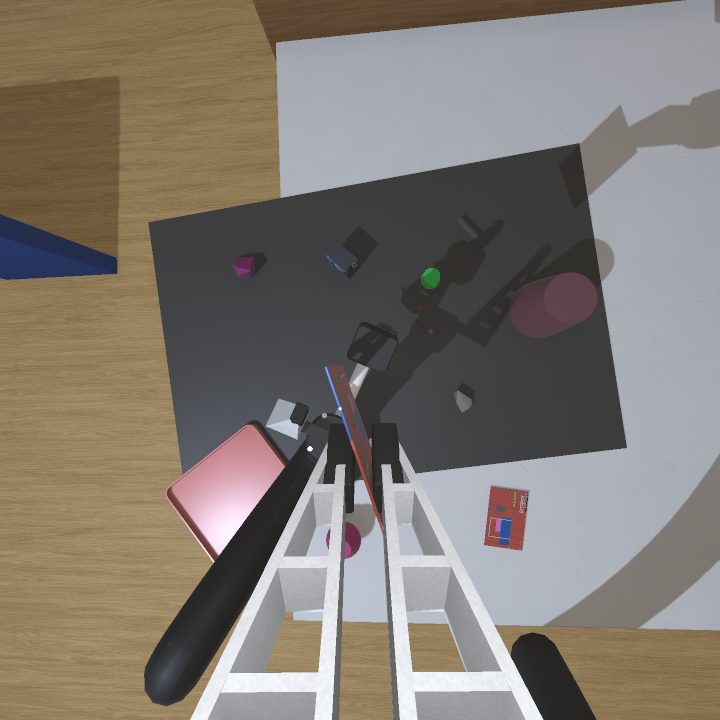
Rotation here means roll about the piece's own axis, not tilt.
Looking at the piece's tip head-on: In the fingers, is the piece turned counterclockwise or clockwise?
Clockwise
